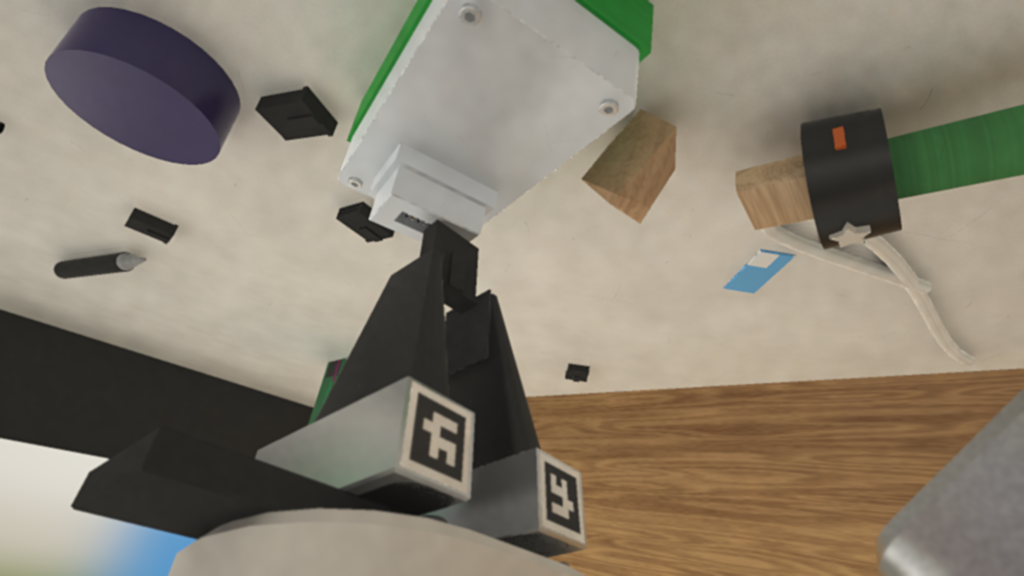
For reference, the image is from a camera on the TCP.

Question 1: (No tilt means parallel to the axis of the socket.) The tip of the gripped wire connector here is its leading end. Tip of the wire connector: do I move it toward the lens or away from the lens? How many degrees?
Toward the lens, 17°
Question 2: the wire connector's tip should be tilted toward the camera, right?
yes
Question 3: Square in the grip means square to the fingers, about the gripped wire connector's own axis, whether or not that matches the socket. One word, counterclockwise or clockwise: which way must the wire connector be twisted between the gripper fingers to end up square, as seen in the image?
clockwise
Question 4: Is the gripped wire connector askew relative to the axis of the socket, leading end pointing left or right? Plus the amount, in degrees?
4 deg left
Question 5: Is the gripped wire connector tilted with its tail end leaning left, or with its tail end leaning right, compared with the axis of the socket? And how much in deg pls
4 deg right
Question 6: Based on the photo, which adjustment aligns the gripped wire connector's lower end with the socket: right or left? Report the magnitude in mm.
9.1 mm left
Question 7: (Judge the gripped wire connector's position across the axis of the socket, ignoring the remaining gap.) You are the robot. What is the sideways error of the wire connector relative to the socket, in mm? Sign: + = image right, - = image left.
+9.1 mm
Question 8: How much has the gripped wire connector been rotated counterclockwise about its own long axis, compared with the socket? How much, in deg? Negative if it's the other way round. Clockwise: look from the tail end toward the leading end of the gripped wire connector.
-12
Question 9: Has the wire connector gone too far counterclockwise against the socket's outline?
No
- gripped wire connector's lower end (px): [451, 238]
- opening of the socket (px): [424, 227]
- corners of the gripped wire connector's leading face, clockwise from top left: [423, 229], [437, 218], [478, 247], [465, 257]
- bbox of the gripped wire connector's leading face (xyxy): [423, 218, 478, 257]
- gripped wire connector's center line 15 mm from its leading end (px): [448, 274]
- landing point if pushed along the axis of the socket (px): [453, 234]
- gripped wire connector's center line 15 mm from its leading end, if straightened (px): [441, 281]
